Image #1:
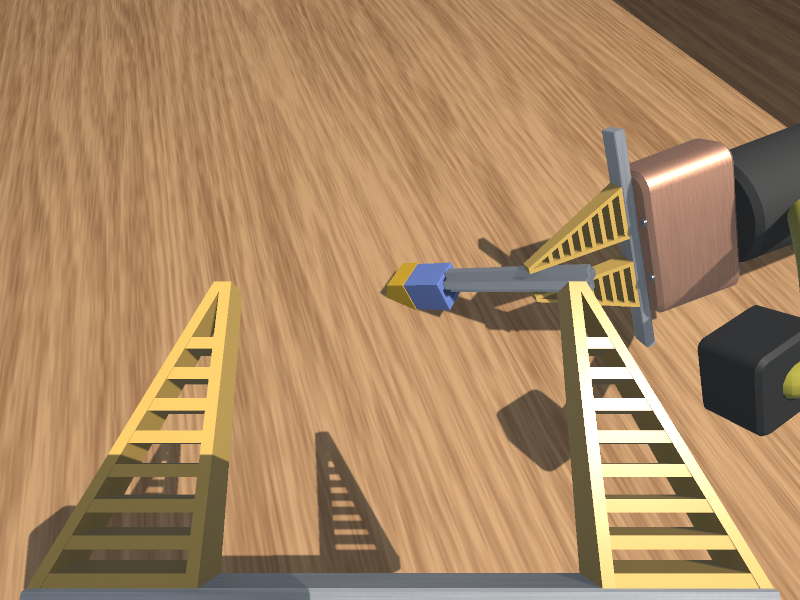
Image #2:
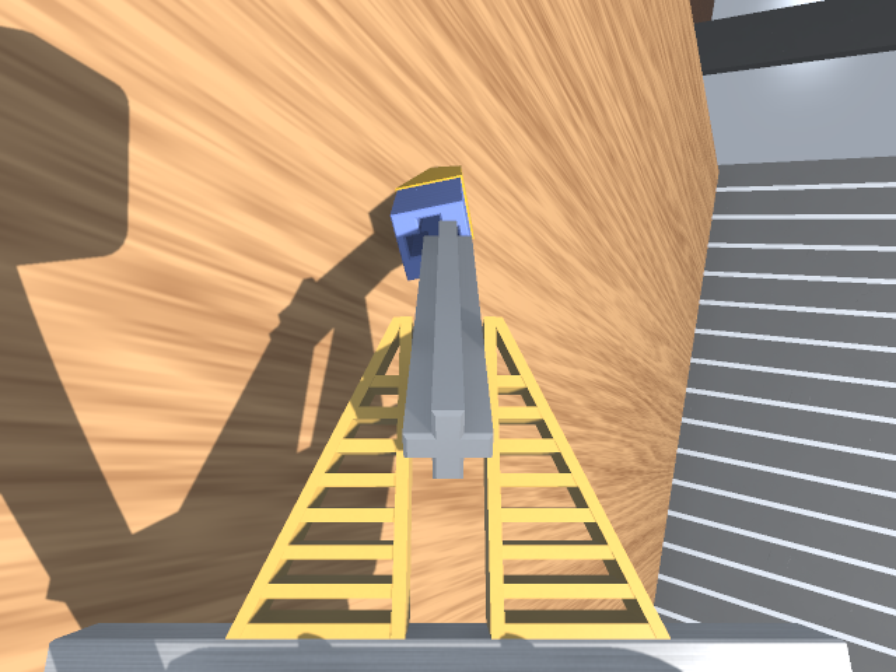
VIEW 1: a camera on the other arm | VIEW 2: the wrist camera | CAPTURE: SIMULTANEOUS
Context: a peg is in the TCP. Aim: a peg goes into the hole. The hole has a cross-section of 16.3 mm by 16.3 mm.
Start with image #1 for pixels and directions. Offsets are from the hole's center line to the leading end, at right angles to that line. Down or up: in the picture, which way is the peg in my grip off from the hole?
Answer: up

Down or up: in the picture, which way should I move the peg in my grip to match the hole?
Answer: down

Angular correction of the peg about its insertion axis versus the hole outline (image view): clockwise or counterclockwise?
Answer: counterclockwise

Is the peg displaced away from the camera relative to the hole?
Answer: No
